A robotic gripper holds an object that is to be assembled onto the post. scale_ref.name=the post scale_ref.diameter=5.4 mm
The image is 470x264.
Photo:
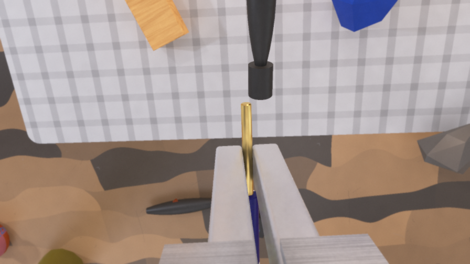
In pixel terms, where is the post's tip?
(246, 103)

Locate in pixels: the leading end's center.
(260, 95)

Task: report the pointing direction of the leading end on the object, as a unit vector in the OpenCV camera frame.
[0.03, 0.87, 0.49]

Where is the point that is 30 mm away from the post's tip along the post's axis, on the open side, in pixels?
(244, 42)

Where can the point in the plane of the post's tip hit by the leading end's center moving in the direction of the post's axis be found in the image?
(260, 102)

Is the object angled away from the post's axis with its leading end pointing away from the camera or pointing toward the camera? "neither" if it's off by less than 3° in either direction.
Away

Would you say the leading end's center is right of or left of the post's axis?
Right

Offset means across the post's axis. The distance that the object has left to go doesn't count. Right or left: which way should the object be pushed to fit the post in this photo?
It should be pushed to the left.

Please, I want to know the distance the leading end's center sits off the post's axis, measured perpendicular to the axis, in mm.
7.3 mm
